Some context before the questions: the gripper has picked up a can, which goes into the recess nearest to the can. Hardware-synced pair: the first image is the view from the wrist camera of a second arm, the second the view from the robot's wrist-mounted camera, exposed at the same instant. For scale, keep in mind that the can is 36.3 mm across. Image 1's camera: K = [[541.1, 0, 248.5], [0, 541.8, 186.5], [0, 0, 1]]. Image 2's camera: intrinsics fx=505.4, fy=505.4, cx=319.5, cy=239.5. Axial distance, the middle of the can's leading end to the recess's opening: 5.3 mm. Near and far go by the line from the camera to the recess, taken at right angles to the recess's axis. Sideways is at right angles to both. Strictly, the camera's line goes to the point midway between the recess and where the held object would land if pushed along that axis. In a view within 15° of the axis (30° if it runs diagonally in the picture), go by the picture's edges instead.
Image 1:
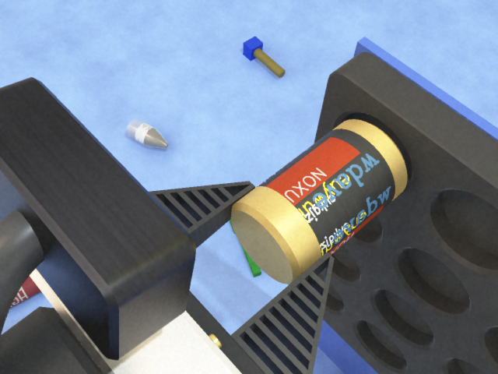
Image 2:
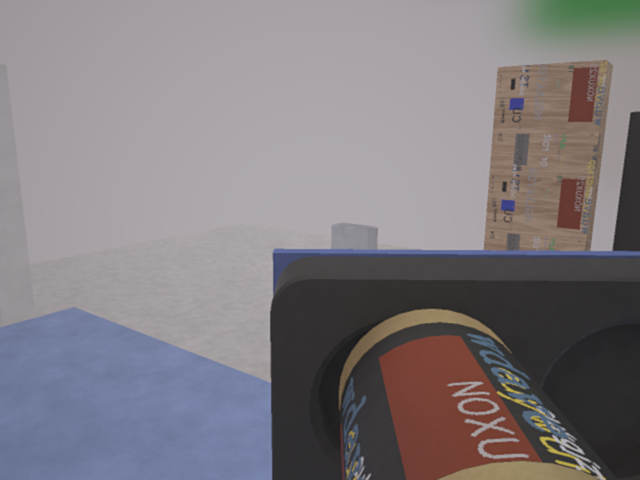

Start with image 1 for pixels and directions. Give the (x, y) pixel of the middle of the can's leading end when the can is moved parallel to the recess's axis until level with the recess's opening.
[381, 149]
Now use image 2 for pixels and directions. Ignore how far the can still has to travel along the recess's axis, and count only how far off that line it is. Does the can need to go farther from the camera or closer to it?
Farther from the camera, by 5.6 mm.
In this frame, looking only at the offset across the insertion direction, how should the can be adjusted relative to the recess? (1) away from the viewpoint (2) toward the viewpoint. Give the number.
1
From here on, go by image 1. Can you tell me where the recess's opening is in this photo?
[370, 154]
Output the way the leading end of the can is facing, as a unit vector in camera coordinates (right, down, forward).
[0.74, -0.55, 0.38]
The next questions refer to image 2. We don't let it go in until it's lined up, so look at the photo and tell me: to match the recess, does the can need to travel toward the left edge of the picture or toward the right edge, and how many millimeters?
Toward the left edge, 5.8 mm
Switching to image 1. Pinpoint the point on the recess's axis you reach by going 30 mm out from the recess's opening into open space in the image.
[322, 195]
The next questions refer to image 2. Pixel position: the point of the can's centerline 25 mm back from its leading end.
[456, 466]
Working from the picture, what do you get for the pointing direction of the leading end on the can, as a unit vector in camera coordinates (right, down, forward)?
[0.01, -0.21, 0.98]
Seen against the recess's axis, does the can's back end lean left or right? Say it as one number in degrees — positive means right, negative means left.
-1
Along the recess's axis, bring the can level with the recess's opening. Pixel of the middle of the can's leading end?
[421, 376]
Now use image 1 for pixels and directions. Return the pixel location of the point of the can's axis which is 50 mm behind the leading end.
[283, 229]
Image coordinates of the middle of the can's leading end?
[372, 156]
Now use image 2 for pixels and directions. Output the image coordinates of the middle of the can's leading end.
[426, 388]
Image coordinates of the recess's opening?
[403, 406]
